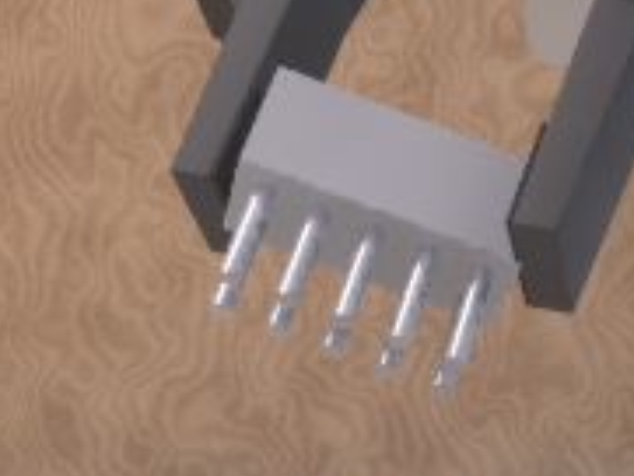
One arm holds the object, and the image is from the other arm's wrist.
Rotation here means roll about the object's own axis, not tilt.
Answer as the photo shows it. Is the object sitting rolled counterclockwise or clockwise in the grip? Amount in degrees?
24 degrees clockwise

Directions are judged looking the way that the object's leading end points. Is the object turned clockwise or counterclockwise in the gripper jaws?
Counterclockwise

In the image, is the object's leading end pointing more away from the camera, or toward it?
Toward

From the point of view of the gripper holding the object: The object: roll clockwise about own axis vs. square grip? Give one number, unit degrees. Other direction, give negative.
-24
